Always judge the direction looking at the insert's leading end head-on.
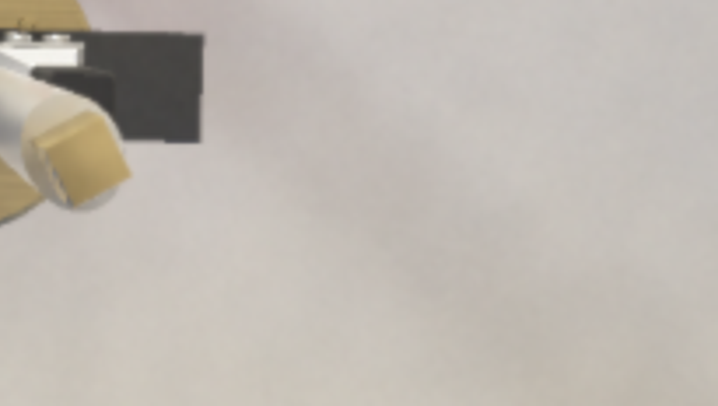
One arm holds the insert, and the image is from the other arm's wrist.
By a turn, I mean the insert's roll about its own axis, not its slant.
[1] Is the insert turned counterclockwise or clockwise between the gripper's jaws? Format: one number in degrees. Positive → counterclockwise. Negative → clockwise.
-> 28
